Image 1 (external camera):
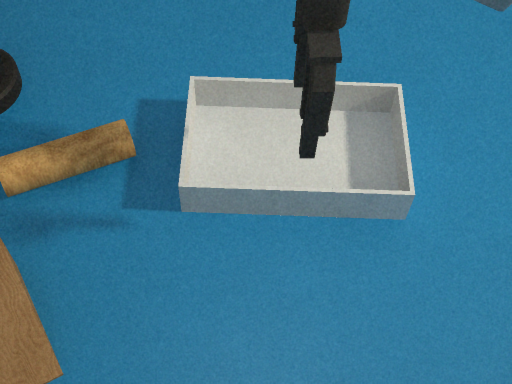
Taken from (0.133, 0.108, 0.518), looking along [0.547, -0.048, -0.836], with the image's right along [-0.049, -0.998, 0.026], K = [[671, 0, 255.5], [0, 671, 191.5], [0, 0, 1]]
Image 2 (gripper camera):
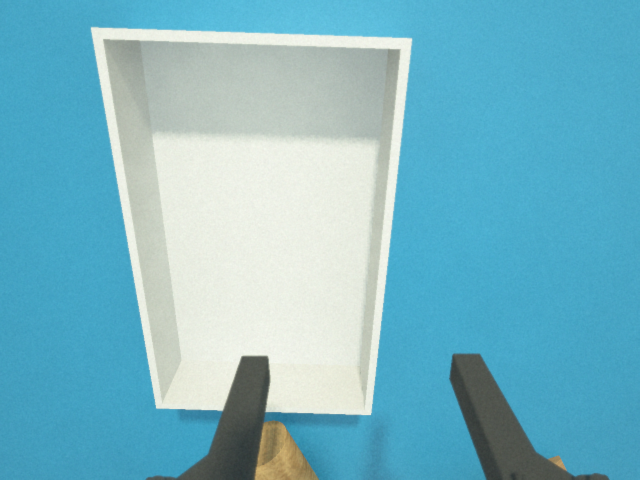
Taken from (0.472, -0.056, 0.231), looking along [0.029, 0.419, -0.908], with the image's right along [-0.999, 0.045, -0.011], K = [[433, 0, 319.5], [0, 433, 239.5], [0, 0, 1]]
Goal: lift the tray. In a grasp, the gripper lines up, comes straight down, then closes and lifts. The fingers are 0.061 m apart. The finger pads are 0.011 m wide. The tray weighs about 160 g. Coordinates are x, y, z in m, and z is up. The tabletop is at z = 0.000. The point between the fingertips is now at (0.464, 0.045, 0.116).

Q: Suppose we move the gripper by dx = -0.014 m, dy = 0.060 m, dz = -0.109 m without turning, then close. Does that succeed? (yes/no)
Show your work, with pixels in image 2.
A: Open fingertips: (320, 323) and (419, 322)
Their height above the table: 0.007 m
Way in: clear.
The fingers overlap it by 0.034 m from their tips.
Width at the pads: 0.003 m
Once gripped, the pads press on it head-on.
Weight: about 160 g
Center of mass: (265, 236), 0.085 m horizontally from the middle of where it's gripped
The pads can hold that.
Answer: yes
